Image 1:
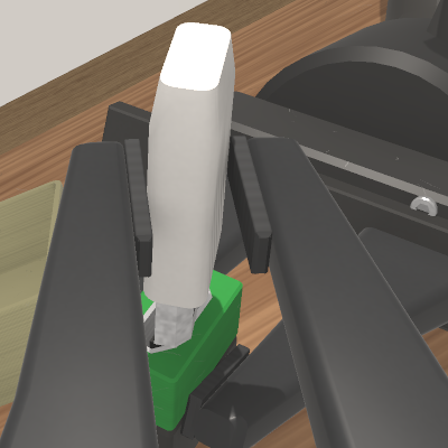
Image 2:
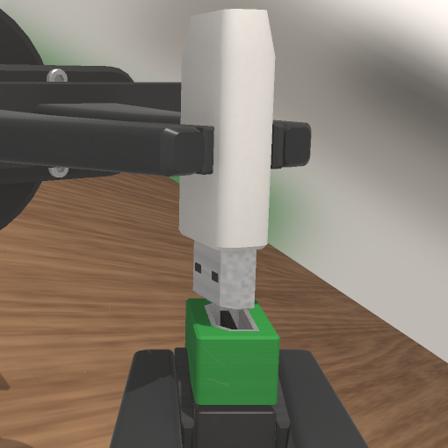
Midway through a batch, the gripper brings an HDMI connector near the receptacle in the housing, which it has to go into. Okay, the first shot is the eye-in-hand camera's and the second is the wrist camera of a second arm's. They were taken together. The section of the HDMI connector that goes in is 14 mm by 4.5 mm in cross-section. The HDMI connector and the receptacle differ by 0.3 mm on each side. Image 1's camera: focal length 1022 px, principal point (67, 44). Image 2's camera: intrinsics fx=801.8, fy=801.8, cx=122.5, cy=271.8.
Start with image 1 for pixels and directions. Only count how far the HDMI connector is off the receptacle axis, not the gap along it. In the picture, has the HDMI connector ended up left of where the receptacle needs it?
No
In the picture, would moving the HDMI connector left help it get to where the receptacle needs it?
Yes
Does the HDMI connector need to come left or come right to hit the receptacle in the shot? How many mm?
Left, 0.9 mm
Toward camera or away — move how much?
1.5 mm away from the camera.
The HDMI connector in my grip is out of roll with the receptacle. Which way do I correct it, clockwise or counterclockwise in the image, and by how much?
Clockwise, by 18°.
